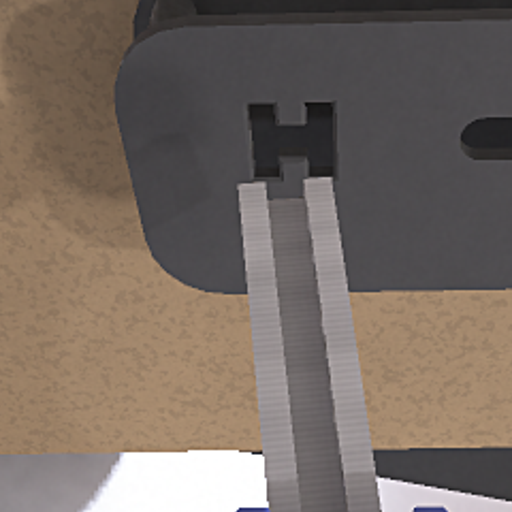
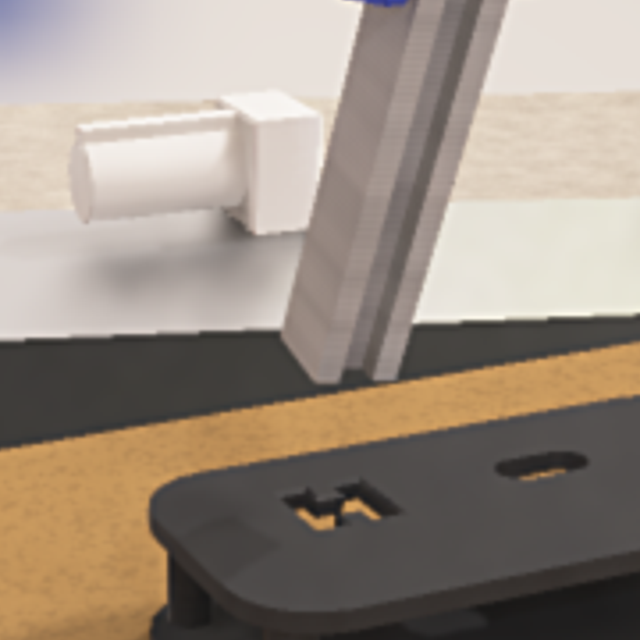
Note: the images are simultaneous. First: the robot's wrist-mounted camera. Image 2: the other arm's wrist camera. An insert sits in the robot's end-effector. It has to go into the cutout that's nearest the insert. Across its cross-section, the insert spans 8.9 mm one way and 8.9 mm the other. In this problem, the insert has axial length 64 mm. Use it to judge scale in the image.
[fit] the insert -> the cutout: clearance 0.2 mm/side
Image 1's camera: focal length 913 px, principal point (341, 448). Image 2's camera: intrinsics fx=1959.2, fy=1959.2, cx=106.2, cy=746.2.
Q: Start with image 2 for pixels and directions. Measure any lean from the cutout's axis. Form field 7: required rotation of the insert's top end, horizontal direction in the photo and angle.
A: Left, 12°

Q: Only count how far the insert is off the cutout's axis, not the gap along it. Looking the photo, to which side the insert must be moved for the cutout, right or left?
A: Right

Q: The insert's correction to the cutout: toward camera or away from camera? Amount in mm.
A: Toward camera, 1.7 mm.

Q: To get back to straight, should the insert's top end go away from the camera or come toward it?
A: Away

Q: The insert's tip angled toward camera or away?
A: away

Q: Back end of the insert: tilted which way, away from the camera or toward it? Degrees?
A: Toward the camera, 8°
